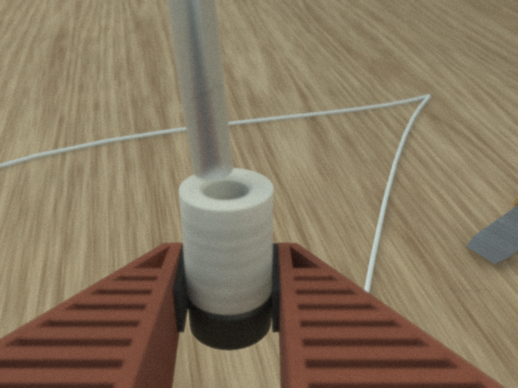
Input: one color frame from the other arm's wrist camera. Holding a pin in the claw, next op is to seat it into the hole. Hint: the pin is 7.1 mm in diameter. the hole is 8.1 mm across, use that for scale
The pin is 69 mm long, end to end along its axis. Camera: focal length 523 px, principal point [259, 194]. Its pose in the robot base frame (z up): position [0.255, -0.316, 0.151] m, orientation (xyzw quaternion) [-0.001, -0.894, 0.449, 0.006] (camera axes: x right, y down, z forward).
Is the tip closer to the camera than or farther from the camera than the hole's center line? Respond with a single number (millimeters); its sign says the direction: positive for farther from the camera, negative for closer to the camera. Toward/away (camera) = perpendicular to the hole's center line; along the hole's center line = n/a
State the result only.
1.4
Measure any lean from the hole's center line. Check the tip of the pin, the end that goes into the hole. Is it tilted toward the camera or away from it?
Away from it
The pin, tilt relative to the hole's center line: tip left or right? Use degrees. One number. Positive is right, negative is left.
4
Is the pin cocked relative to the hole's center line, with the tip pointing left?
No
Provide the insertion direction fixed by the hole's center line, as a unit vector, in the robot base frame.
[-0.01, 0.16, -0.99]
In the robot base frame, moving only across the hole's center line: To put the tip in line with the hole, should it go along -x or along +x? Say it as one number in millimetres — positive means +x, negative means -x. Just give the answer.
-2.3
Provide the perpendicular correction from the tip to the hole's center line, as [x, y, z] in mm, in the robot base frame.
[-2.3, 1.2, 0.2]
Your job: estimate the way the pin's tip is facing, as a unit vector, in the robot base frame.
[-0.07, 0.03, -1.00]
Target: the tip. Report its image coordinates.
[213, 169]
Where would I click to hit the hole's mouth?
[226, 187]
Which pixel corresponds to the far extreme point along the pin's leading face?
[212, 159]
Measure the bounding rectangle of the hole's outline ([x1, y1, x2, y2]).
[203, 177, 248, 198]
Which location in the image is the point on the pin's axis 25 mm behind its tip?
[194, 26]
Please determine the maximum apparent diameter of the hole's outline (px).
46 px
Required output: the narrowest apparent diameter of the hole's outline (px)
21 px
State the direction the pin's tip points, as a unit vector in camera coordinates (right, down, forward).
[0.06, 0.82, 0.57]
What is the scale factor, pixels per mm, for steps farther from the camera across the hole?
2.6
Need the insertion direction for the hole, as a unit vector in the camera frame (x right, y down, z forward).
[0.00, 0.89, 0.46]
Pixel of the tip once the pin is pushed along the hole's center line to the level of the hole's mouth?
[213, 184]
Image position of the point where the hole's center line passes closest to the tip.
[225, 172]
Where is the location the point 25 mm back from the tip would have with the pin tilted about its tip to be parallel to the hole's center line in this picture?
[206, 21]
